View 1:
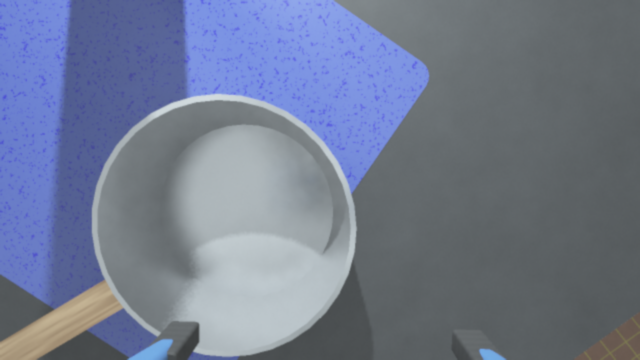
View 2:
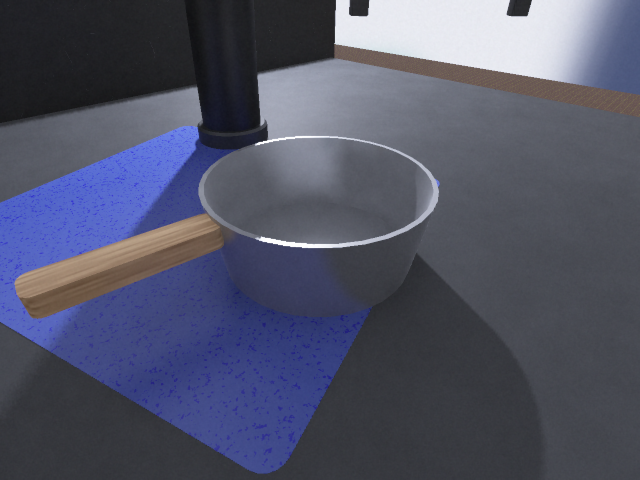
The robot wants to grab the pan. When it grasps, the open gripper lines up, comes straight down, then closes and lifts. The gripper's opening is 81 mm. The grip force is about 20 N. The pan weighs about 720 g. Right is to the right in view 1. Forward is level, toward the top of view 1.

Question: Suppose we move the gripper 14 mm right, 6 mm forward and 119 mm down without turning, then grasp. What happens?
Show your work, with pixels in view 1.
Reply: Open fingertips: [287, 229] and [408, 232]
Their height above the table: 46 mm
Way in: clear.
The fingers overlap it by 18 mm from their tips.
Width at the pads: 5 mm
Once gripped, the pads press on it about 10° from head-on.
Weight: about 720 g
Center of mass: [234, 220], 84 mm horizontally from the middle of where it's gripped
That's more twist than the pads can resist.
Answer: It swings in the fingers, since they grip too far from its center of mass.

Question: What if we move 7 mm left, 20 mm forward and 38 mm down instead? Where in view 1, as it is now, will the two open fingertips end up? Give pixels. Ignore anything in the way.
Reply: [216, 241] and [404, 245]

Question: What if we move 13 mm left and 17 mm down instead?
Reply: [182, 307] and [399, 314]

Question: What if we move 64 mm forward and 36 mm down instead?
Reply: [228, 137] and [424, 141]

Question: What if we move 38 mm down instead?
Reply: [233, 285] and [419, 290]

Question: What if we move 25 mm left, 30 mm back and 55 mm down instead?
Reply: [194, 331] and [358, 336]

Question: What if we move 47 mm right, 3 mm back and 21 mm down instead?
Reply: [341, 310] and [555, 316]
